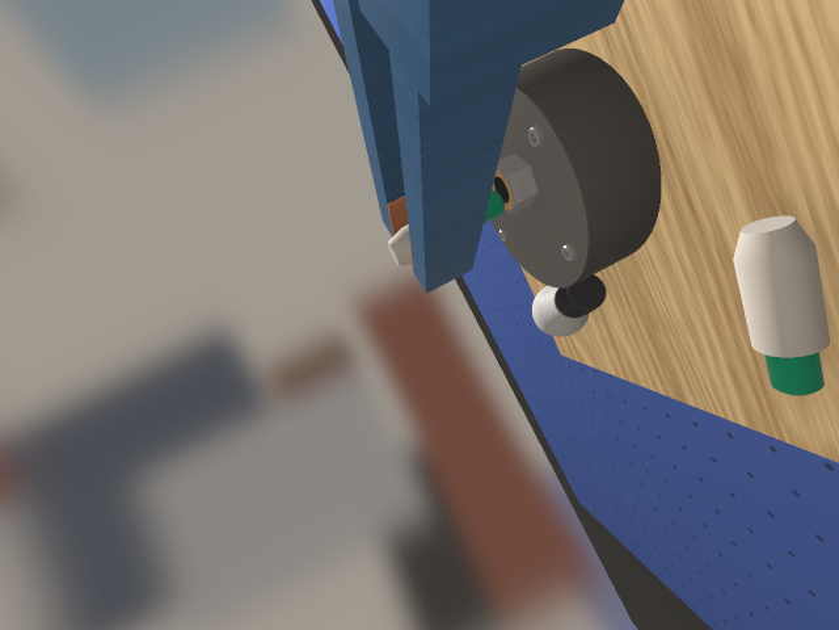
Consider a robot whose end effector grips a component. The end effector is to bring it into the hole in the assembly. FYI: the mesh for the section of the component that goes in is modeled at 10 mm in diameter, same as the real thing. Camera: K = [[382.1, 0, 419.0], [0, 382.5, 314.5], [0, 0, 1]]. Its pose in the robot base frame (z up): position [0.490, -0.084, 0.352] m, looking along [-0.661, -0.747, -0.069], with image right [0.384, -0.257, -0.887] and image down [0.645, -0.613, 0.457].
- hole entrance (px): (501, 190)
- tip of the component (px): (499, 200)
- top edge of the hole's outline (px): (495, 176)
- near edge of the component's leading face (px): (502, 199)
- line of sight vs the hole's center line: 68°
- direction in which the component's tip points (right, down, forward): [0.88, -0.46, 0.12]
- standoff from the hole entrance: 0.3 mm
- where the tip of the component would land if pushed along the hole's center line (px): (500, 200)
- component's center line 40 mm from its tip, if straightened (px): (404, 248)

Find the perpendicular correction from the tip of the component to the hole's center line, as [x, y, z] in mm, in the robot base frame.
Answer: [2.1, 5.5, 0.0]

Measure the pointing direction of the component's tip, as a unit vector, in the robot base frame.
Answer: [-0.04, -0.03, -1.00]

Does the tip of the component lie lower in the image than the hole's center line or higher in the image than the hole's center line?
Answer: lower

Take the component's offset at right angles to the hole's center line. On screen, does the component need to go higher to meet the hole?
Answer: Yes

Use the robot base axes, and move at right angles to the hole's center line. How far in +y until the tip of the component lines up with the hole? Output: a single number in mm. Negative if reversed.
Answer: 5.5

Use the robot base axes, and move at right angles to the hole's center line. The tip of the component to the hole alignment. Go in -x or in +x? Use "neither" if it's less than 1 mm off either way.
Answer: +x

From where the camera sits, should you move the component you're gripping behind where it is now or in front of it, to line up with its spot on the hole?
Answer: In front

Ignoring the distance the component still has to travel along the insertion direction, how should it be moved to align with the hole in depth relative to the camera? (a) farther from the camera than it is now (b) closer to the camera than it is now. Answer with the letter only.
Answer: b

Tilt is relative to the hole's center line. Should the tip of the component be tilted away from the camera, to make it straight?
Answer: No

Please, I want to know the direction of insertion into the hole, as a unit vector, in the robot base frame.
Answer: [0.00, 0.00, -1.00]
